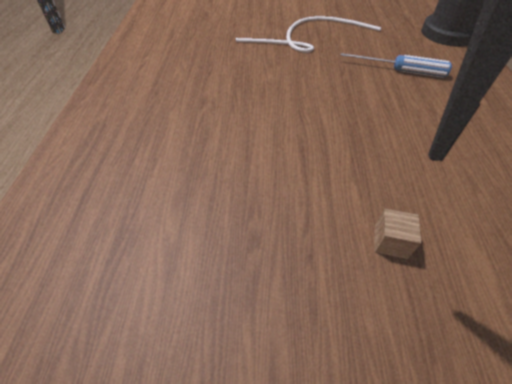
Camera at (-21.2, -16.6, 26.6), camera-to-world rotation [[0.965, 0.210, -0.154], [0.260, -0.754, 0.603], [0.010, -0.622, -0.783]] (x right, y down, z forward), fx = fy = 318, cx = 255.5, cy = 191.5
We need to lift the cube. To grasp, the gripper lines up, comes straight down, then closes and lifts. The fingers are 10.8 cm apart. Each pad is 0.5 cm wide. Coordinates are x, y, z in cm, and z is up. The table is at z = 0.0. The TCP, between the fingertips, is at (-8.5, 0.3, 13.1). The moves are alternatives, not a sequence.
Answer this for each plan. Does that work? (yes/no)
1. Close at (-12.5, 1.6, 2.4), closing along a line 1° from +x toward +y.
yes
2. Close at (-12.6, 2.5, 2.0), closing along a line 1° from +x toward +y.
yes
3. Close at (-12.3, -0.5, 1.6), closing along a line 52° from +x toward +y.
no
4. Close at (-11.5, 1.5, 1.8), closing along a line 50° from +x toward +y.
no
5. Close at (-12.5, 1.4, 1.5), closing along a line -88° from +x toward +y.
yes
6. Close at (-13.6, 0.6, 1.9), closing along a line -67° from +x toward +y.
no
